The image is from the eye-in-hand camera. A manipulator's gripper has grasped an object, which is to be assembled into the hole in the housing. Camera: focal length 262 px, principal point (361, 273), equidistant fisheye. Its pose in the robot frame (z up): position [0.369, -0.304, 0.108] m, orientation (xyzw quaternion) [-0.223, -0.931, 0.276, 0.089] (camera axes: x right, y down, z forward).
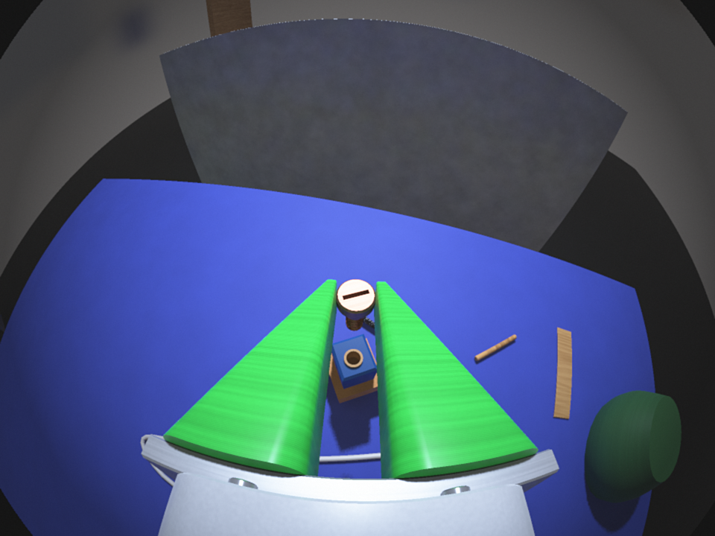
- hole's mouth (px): (353, 357)
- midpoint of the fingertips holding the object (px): (355, 295)
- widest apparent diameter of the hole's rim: 15 px
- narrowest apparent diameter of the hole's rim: 14 px
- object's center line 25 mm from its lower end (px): (356, 294)
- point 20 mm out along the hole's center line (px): (354, 348)
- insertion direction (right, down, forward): [-0.04, 0.55, 0.83]
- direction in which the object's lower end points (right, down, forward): [-0.05, 0.59, 0.80]
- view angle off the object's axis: 25 degrees
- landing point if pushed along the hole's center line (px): (352, 351)
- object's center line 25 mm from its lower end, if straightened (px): (355, 297)
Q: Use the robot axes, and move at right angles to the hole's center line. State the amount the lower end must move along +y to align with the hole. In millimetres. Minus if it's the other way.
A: 3.7
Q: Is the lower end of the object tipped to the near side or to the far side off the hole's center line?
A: near side
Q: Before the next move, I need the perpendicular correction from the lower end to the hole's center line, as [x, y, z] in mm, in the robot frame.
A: [1.5, 3.7, 0.0]
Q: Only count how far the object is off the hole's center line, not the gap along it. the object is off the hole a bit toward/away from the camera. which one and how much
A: away, 4.0 mm
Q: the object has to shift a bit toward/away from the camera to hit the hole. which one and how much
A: toward, 4.0 mm
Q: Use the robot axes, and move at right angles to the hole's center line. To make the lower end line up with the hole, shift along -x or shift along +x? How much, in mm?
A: +x, 1.5 mm
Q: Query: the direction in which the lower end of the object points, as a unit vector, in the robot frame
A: [0.03, 0.04, -1.00]
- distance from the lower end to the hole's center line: 4.0 mm
